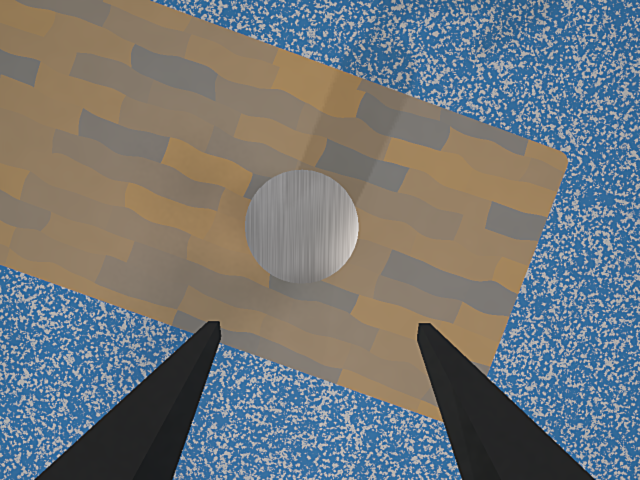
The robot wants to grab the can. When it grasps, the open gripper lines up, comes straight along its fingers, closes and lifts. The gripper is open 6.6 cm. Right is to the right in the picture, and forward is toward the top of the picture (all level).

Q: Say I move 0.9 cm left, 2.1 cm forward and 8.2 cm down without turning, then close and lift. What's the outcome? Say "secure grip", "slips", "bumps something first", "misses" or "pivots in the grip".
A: secure grip
